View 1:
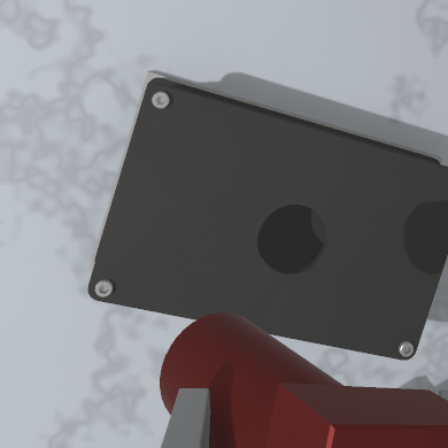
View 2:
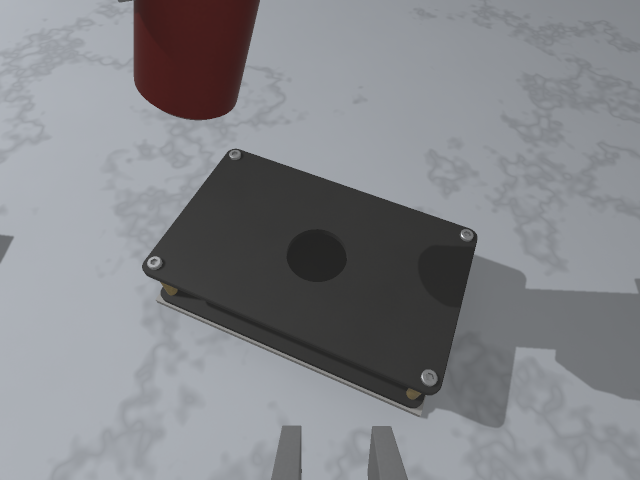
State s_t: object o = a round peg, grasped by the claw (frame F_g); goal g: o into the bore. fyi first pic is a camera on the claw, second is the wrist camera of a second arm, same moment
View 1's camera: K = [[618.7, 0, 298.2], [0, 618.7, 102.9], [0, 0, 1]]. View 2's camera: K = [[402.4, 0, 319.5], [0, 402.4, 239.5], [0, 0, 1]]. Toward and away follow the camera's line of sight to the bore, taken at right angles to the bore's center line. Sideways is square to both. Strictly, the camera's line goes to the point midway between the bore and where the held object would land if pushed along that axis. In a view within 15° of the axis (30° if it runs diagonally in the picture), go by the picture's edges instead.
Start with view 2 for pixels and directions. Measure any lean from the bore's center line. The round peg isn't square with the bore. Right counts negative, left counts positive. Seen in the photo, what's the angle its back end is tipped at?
-18.5°
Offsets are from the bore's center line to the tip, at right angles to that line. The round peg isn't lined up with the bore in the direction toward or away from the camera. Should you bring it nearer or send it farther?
Nearer
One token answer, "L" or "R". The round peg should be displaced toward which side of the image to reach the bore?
R
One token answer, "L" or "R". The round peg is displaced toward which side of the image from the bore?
L
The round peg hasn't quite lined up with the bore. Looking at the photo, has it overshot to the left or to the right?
It has overshot to the left.
